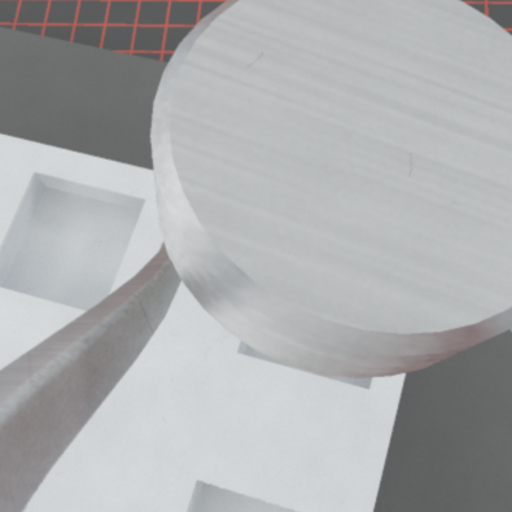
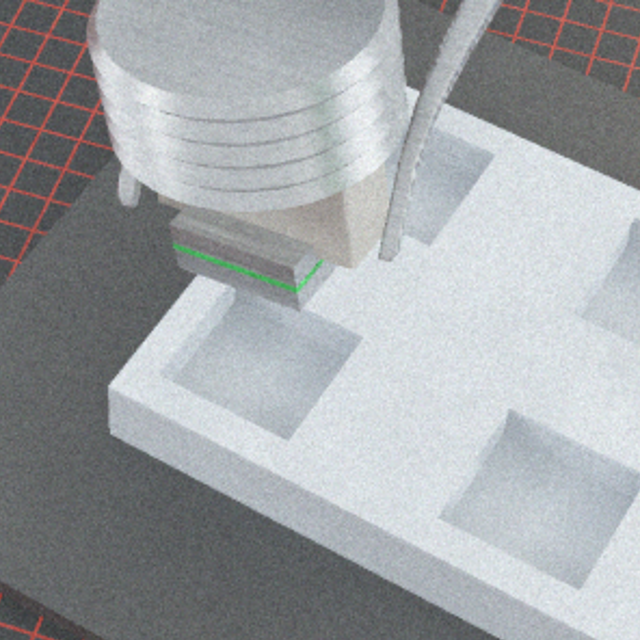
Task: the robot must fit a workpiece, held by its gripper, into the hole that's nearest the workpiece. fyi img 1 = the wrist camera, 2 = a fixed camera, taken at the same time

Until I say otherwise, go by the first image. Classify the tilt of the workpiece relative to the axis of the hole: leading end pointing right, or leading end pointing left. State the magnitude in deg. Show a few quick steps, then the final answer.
Leading end at x=307, y=264
50 mm back along its center line: x=372, y=154
If it were straight, that would be at x=293, y=127
The difference has a component of 76.4 px right
At about 8.13 px/mm, that's 76.4 / 8.13 = 9.4 mm
Its rear end leans asin(9.4 / 50) = 11° that way, so its leading end points left
Answer: Left, 11 deg

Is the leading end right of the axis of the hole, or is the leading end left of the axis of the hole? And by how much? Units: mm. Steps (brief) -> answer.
Leading end at x=307, y=264, hole at x=320, y=306
Gap along the axis ≈ 32.6 mm
Pushed straight in, it lands at x=313, y=313
Its miss has a component of 7.6 px left
Scale that way ≈ 4.45 px/mm
Offset = 7.6 / 4.45 = 1.7 mm
Answer: Left, 1.7 mm

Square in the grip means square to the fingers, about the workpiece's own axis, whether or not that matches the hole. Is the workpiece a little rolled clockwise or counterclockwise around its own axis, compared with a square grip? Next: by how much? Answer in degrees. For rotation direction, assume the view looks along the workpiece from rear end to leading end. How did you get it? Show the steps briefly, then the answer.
Across its leading end, its midline runs from x=242, y=240 to x=373, y=287
Square in the fingers, that would run from x=238, y=262 to x=375, y=265
So it's rolled about 19° clockwise
Answer: Clockwise, 19 deg

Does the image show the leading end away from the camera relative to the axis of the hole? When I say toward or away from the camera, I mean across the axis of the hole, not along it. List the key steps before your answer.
The first image: leading end at x=307, y=264, hole at x=320, y=306
The second image: leading end at x=278, y=246, hole at x=261, y=355
Let g be the gap along the axis, d the offset away from the first image's camera, and s the offset to the right in the first image
s ≈ -1.7 mm
In the first image it looks 8.0 mm out along the axis: 0.28 g + 0.96 d + 0.02 s = 8.0
In the second image it looks 20.5 mm out along the axis: 0.6 g - 0.79 d + 0.1 s = 20.5
Solving: g = 32.9 mm, d = -1.2 mm
Answer: No

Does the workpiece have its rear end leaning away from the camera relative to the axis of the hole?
No

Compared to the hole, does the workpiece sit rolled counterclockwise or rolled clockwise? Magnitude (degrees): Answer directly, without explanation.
Clockwise, 2 deg

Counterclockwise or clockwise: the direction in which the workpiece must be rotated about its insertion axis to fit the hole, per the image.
counterclockwise

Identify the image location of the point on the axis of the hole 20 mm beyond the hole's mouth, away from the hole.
x=318, y=278

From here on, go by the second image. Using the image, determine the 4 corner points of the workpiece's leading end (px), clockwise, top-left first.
x=259, y=184, x=373, y=223, x=299, y=312, x=184, y=269

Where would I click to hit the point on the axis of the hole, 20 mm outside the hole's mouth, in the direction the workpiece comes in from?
x=265, y=292

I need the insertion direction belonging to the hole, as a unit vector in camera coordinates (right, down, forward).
[-0.02, 0.54, 0.84]

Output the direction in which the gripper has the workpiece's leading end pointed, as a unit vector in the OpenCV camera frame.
[0.15, 0.63, 0.76]

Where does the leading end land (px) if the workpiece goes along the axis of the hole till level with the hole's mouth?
x=271, y=351

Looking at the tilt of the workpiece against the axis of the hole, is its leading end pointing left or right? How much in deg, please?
Right, 10 deg
